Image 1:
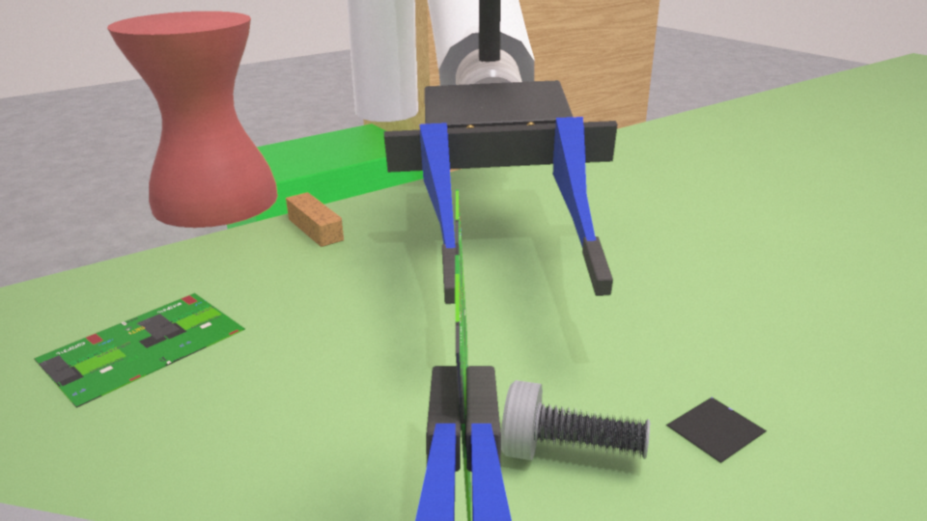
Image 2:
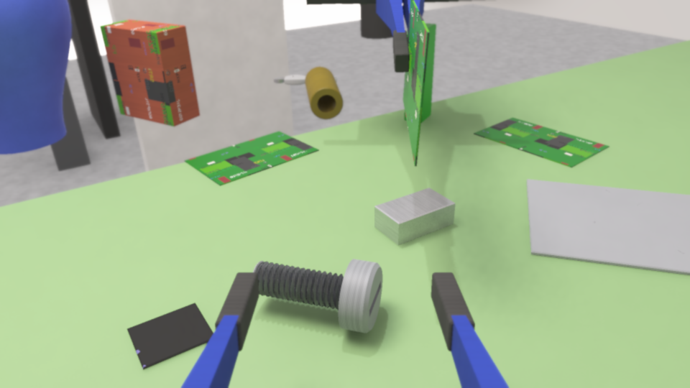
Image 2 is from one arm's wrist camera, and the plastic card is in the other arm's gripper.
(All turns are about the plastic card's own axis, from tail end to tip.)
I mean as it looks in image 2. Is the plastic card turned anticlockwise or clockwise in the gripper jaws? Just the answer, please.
clockwise
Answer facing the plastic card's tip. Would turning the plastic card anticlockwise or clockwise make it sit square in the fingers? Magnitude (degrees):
3° anticlockwise
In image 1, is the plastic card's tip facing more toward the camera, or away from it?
away
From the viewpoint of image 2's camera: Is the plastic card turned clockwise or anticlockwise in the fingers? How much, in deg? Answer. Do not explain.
3° clockwise
